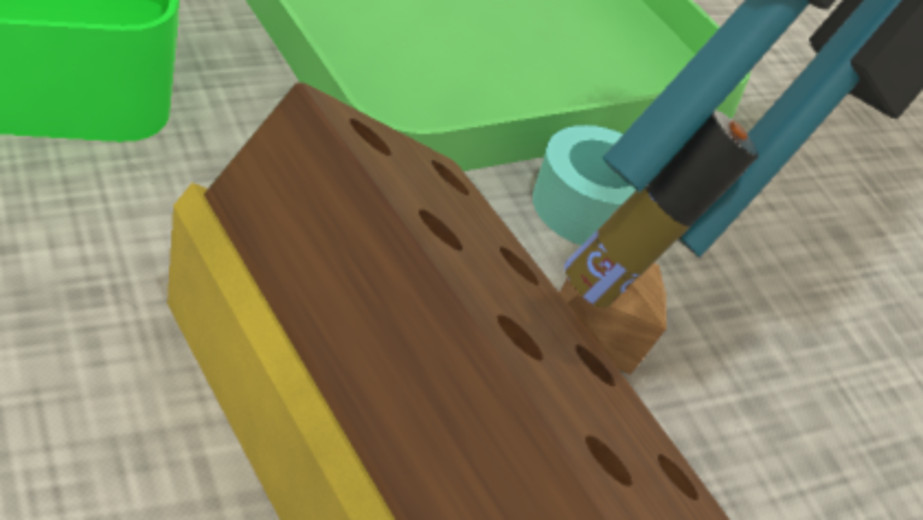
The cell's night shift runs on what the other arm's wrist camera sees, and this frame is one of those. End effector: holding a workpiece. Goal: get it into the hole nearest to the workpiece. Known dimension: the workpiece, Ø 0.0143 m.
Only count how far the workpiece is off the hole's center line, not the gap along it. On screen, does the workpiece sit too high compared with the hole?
No
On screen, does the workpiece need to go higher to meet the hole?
Yes
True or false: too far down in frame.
True
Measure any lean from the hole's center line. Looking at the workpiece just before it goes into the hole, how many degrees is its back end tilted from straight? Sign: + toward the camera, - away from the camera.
+10.9°
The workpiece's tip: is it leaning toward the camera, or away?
away
